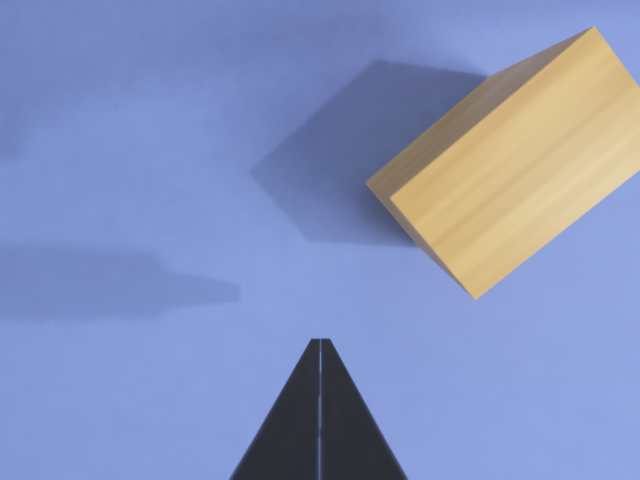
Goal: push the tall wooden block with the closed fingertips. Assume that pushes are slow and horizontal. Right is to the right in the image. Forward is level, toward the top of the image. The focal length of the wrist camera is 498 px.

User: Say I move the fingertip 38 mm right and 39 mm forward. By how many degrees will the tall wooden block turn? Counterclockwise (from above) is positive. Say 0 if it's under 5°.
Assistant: 0

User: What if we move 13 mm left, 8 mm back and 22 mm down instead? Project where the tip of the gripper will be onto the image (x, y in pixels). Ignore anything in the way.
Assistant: (281, 346)

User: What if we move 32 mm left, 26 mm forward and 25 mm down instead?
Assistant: (224, 243)
